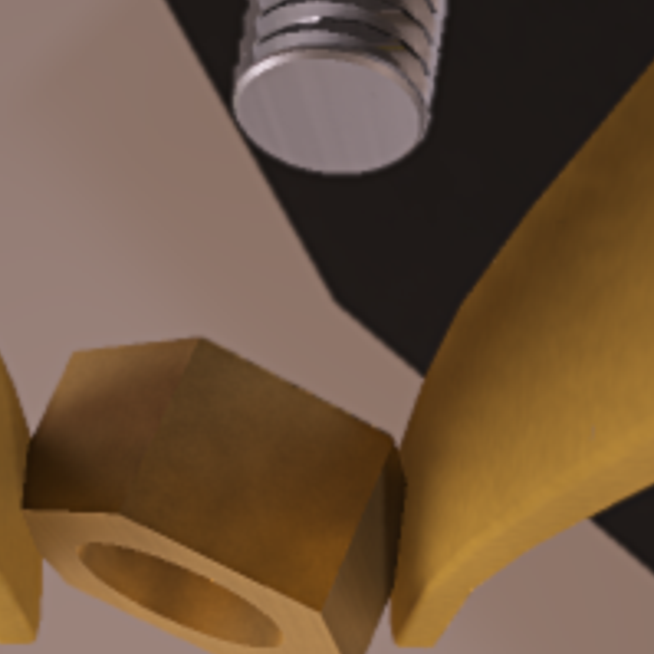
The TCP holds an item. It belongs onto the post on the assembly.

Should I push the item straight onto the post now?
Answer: No. Tilt the item's back end 14° right, pivoting on its leading end. Shift the item 1.8 mm right. Then slide it straight on.

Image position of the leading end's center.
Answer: [251, 438]

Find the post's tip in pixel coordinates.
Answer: [328, 119]

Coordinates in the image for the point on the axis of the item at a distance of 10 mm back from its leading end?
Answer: [199, 554]

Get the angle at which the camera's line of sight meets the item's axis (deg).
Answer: 69°

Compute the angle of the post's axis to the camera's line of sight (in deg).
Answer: 56°

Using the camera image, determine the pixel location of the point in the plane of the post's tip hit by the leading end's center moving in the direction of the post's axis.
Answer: [304, 118]
